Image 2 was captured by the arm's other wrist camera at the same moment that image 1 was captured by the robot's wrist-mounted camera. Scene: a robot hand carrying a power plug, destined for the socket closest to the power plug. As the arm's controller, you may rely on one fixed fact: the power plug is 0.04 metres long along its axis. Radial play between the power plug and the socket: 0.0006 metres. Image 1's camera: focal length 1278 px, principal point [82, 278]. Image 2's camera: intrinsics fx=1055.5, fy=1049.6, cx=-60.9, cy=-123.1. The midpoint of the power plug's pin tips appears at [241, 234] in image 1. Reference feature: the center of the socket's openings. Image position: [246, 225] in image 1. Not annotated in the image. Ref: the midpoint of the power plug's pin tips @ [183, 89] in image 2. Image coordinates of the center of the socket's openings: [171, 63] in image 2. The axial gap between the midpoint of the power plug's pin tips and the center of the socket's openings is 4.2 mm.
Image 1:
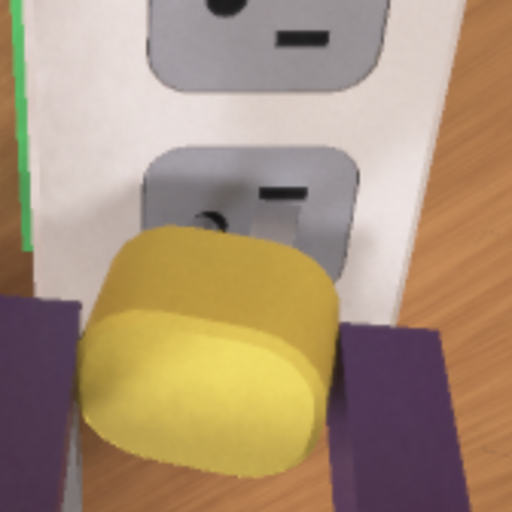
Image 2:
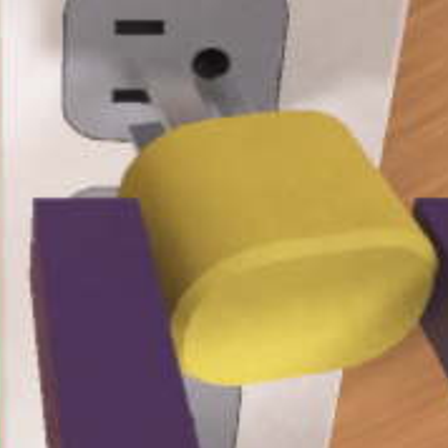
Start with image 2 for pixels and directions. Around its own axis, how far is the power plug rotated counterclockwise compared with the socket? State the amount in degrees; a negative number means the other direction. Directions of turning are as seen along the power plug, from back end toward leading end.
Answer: -2
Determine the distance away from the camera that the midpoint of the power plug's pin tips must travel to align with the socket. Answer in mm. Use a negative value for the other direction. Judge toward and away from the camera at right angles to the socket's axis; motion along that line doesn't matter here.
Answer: -2
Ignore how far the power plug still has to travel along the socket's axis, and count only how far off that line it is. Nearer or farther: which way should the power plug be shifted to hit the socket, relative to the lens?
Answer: Nearer
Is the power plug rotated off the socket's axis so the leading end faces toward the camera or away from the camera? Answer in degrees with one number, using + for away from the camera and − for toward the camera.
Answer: -9
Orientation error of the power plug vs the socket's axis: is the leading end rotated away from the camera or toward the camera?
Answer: Toward
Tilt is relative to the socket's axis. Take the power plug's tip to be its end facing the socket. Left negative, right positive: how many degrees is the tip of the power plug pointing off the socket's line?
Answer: -13°
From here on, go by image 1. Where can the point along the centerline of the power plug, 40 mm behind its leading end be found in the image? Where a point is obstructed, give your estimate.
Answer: [194, 402]
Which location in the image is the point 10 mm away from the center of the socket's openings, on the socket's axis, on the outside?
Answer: [252, 268]
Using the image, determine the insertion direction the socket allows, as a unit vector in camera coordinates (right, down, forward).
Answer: [0.00, -0.66, 0.75]
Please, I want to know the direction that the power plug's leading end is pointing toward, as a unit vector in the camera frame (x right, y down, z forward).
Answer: [0.25, -0.57, 0.79]
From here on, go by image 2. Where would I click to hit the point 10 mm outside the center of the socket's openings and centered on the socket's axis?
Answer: [179, 103]
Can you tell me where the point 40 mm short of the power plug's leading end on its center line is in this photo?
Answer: [308, 317]
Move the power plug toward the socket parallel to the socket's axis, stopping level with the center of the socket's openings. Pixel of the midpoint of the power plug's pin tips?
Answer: [179, 72]
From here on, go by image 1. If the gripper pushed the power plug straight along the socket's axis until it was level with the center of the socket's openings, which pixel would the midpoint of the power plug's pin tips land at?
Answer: [238, 217]
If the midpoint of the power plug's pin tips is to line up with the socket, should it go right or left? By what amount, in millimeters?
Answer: Right, 1 mm
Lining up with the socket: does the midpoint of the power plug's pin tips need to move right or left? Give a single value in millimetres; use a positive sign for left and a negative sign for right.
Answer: -1
